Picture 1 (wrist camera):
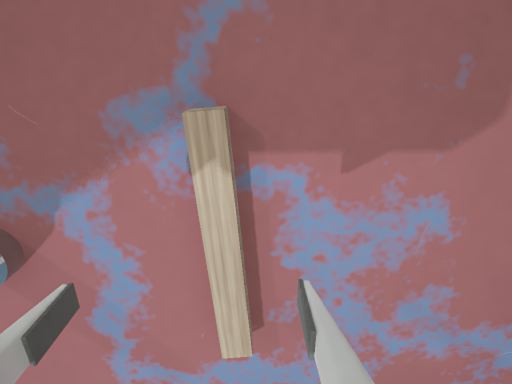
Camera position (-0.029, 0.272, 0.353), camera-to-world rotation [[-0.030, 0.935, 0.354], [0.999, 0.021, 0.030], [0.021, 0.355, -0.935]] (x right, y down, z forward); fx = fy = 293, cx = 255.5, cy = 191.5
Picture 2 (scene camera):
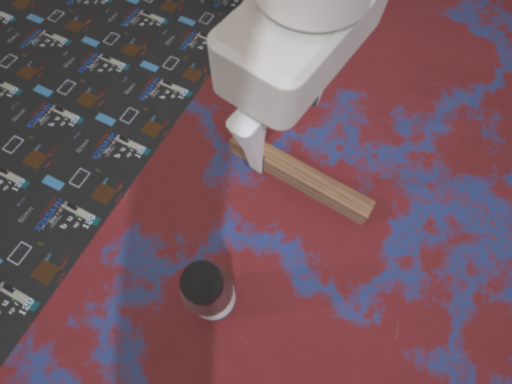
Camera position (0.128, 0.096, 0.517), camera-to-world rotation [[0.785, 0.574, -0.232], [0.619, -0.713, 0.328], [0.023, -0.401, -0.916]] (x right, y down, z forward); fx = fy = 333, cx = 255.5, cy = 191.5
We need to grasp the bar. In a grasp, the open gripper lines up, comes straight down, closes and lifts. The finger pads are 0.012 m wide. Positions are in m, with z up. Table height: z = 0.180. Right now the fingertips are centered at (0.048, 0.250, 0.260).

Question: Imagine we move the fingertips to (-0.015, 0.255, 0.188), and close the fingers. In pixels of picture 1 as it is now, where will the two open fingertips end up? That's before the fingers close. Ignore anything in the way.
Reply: (138, 108) and (296, 107)

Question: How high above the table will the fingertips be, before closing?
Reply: 0.008 m

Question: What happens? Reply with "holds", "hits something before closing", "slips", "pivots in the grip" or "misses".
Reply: holds

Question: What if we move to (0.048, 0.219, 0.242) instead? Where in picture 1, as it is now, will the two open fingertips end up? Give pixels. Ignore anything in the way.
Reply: (25, 266) and (220, 263)

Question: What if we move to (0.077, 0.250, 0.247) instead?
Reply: (104, 326) and (288, 322)

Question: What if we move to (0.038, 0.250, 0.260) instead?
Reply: (72, 273) and (299, 270)

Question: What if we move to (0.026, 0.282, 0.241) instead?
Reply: (169, 223) and (369, 220)

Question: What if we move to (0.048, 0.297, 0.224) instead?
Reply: (211, 247) and (378, 244)

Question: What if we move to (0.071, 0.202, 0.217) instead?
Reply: (37, 273) and (194, 271)
